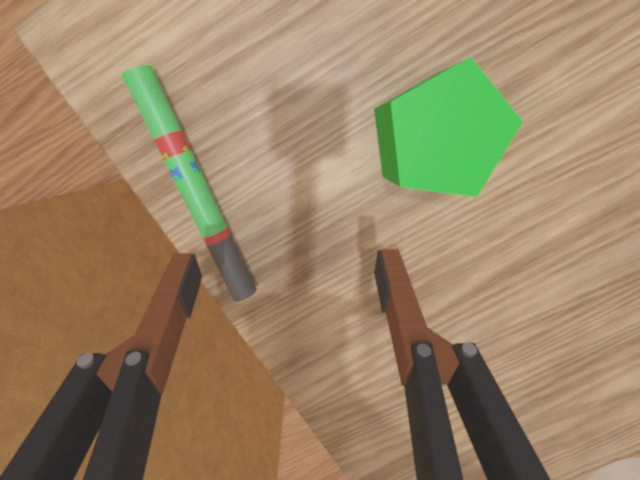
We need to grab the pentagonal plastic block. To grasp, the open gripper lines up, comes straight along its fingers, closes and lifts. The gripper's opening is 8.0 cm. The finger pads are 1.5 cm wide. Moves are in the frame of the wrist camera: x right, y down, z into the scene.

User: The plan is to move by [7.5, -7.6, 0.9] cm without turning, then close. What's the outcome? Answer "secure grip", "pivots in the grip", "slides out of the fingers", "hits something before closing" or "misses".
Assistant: secure grip
